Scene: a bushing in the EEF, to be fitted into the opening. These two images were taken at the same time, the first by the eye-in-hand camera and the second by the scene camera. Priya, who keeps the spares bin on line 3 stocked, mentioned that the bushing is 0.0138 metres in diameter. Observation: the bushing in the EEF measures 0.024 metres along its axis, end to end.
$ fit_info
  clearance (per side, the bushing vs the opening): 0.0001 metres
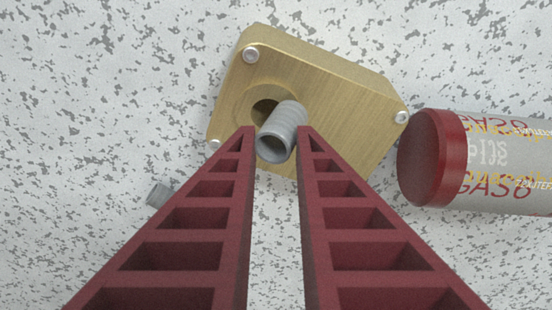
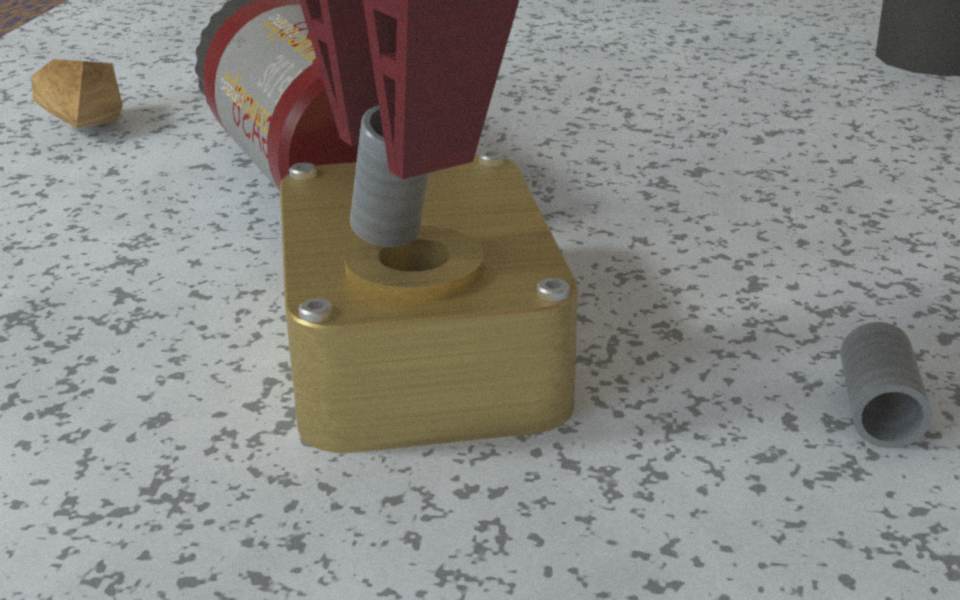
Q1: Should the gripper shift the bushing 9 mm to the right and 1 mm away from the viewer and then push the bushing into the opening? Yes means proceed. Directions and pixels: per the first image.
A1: No. That move goes the wrong way. Tilt the bushing's rear end 18 deg to the right, pivoting on its tip. Move the bushing 9 mm to the left and 1 mm away from the viewer. Then slide it straight in.
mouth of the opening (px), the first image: x=267, y=114
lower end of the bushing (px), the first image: x=291, y=116
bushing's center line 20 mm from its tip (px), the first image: x=274, y=142
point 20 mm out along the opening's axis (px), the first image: x=266, y=141
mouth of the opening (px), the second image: x=414, y=255
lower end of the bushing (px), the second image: x=385, y=223
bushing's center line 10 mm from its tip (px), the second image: x=391, y=183
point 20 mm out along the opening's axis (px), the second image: x=410, y=157
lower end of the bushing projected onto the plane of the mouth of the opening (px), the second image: x=386, y=239
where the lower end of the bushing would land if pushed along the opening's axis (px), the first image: x=290, y=111
